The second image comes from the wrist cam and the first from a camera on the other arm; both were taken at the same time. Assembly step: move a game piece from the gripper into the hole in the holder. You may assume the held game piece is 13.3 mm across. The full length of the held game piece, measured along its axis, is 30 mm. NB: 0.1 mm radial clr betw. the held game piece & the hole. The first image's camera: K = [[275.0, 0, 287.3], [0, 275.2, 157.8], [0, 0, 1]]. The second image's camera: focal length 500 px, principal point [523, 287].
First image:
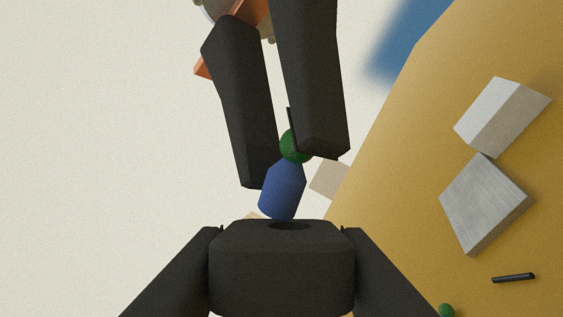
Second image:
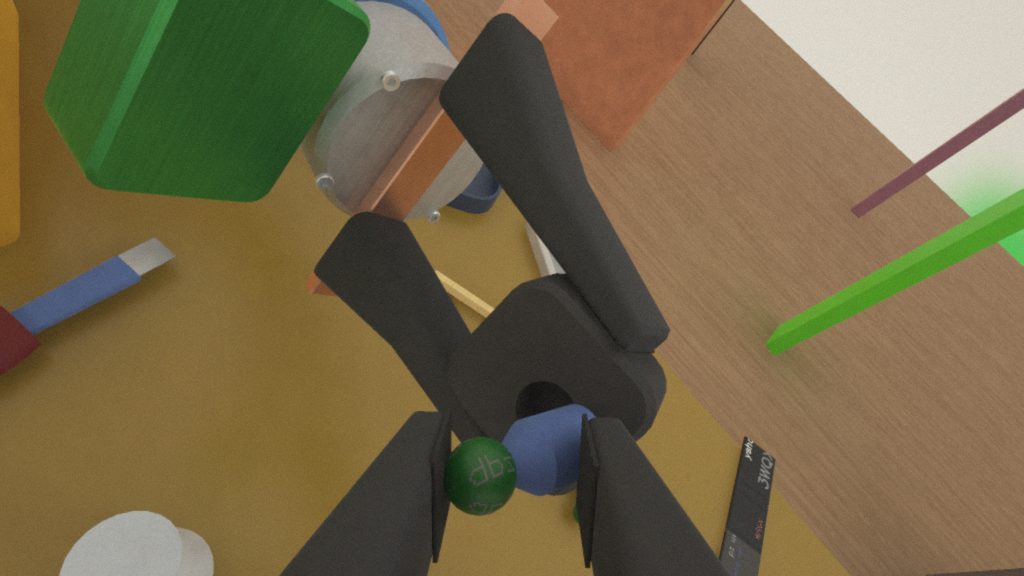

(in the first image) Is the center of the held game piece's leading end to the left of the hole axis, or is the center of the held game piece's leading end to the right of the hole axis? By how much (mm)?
left, 4.5 mm
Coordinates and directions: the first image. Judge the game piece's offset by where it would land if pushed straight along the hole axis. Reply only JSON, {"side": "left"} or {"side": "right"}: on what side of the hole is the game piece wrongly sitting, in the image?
{"side": "left"}
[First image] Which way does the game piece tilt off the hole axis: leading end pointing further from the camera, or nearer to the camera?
further
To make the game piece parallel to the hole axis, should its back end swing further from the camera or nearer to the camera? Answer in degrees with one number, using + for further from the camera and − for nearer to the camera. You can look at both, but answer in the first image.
+20.7
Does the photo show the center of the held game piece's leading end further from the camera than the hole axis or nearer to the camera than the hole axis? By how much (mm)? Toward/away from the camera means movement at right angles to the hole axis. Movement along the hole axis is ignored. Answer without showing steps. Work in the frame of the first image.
further, 8.0 mm
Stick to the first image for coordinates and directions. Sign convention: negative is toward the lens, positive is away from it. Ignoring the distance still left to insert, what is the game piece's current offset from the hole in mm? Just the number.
8.0
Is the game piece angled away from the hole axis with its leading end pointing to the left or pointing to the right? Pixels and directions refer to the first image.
left
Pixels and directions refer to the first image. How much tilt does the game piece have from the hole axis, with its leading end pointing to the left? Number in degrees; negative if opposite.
+17.0
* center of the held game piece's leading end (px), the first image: [275, 210]
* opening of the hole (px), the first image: [289, 225]
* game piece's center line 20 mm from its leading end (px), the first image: [294, 156]
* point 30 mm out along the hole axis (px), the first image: [290, 129]
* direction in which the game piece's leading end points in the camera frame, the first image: [-0.31, 0.91, 0.28]
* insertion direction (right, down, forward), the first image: [-0.01, 1.00, -0.06]
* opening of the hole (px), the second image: [545, 413]
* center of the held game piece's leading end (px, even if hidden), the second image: [581, 438]
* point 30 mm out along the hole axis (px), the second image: [475, 482]
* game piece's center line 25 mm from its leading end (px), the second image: [474, 477]
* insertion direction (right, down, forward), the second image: [0.39, -0.12, 0.91]
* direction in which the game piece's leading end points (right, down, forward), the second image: [0.76, -0.06, 0.64]
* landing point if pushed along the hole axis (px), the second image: [587, 431]
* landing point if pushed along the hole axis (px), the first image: [275, 221]
